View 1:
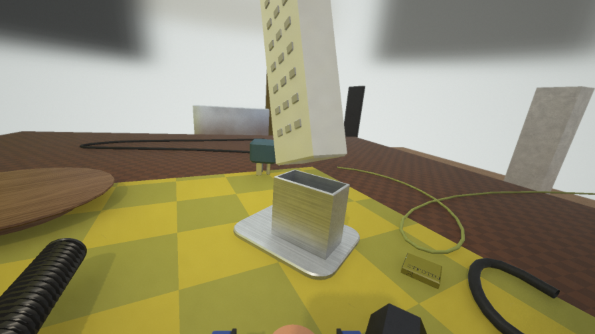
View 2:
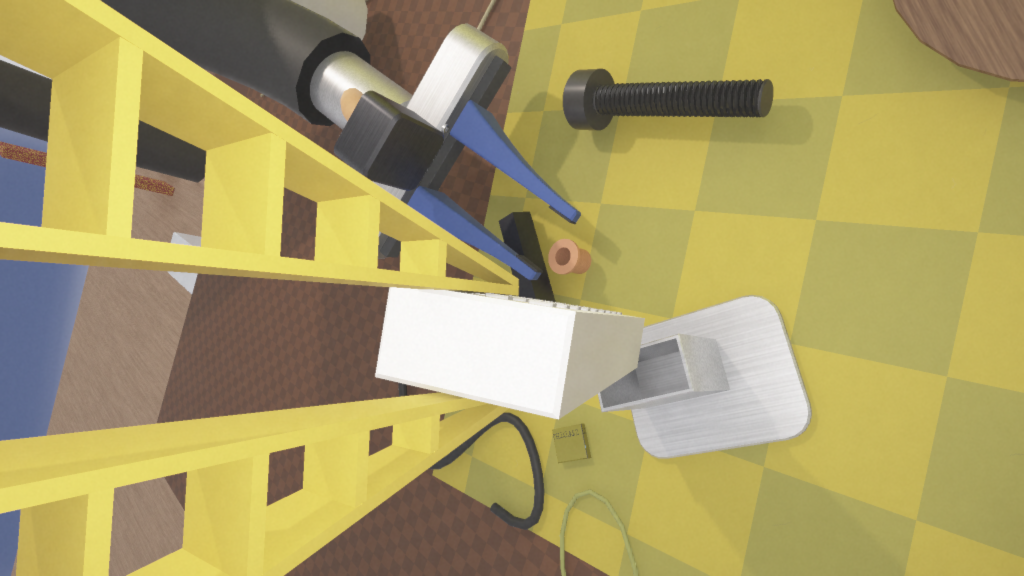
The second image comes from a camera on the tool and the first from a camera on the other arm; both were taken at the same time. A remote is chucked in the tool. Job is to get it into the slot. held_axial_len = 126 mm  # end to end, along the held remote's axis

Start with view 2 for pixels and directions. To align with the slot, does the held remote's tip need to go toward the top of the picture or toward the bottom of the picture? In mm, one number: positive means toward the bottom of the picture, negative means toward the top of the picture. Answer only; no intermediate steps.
15

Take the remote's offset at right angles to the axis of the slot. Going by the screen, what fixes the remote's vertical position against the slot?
Bring it lower

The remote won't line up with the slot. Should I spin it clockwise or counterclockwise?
Spin it 25.0° counterclockwise.

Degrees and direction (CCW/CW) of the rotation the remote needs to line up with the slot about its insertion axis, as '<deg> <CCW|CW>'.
25.0 CCW

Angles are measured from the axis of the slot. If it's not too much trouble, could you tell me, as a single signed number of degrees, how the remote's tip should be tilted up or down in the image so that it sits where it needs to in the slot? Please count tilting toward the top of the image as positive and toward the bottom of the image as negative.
-3.5°

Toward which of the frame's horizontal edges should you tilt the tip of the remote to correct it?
Toward the bottom edge

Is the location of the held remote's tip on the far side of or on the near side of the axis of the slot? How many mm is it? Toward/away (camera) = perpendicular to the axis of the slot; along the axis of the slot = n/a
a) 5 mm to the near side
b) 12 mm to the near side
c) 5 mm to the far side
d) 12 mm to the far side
d

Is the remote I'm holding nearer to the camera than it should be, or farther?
It's farther than it should be.

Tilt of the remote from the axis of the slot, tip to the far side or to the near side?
far side

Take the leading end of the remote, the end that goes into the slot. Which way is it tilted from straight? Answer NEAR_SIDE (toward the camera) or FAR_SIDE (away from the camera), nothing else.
FAR_SIDE

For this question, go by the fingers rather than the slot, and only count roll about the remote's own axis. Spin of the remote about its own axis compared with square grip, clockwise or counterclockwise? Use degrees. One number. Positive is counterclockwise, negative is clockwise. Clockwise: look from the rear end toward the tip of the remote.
-7.3
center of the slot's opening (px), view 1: [311, 180]
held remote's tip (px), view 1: [308, 161]
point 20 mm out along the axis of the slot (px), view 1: [314, 148]
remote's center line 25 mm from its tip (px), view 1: [303, 113]
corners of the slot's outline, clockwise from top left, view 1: [277, 176], [294, 170], [346, 184], [332, 193]
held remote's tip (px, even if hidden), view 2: [593, 334]
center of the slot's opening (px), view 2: [638, 374]
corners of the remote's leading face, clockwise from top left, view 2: [553, 306], [642, 320], [635, 364], [547, 347]
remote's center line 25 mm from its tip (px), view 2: [580, 335]
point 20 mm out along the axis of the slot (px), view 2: [614, 374]
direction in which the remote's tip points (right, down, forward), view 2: [0.32, 0.06, 0.95]
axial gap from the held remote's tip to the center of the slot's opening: 17 mm
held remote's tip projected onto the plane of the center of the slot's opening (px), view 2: [614, 336]
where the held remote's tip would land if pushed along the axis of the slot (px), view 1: [305, 191]
